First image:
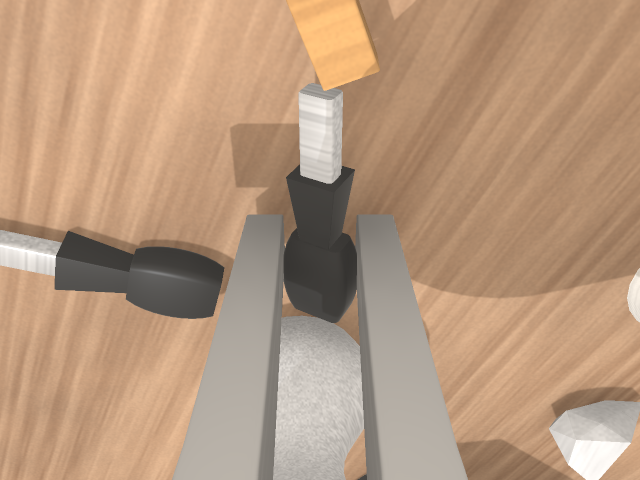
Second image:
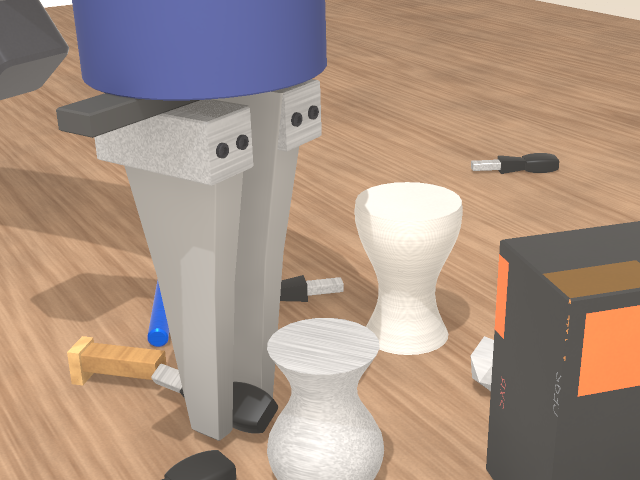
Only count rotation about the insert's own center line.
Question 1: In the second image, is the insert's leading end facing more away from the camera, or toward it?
away
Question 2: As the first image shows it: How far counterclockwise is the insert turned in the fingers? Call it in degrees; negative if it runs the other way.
-29
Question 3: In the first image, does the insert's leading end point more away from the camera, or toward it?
toward
